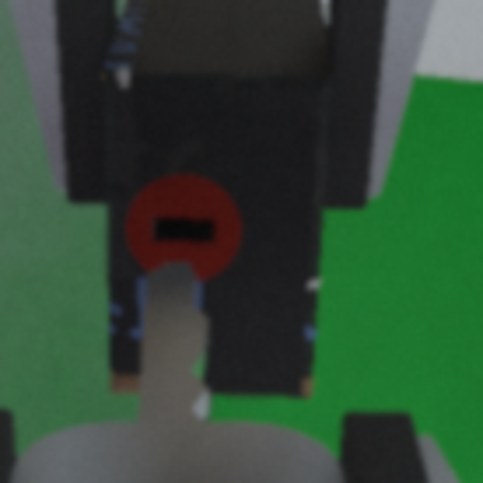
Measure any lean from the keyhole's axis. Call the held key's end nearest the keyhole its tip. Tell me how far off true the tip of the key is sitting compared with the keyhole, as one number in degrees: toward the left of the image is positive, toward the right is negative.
2.8°

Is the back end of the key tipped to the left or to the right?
right

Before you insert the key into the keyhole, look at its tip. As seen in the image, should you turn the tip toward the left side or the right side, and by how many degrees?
The right side, 2.8 degrees

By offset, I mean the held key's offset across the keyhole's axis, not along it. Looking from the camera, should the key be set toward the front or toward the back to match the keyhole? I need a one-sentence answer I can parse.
It should be set toward the back.

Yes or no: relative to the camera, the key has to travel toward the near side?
No

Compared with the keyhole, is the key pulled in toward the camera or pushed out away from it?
Pulled in
